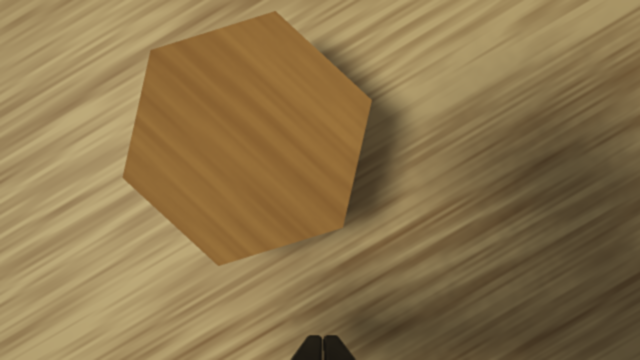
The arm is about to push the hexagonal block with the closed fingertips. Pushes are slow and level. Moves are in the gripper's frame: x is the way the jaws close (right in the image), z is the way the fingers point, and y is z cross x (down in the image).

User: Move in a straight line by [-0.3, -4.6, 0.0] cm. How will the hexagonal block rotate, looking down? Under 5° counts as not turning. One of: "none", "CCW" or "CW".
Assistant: CCW
